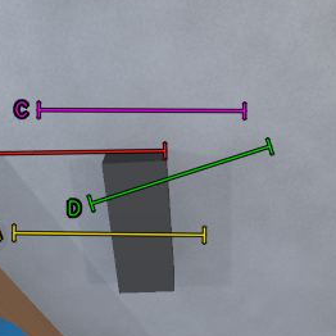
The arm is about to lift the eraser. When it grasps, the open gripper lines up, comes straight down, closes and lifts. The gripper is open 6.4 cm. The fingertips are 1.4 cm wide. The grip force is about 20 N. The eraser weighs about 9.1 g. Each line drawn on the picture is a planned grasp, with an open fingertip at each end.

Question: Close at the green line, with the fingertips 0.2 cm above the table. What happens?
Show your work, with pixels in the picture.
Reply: Open fingertips: (91, 203) and (269, 146)
Way in: clear.
The fingers overlap it by 0.9 cm from their tips.
Width at the pads: 2.5 cm
Once gripped, the pads press on it about 20° from head-on.
Weight: about 9.1 g
Center of mass: (141, 224), 1.2 cm horizontally from the middle of where it's gripped
The pads can hold that.
Answer: It's held firmly, and lifts cleanly.
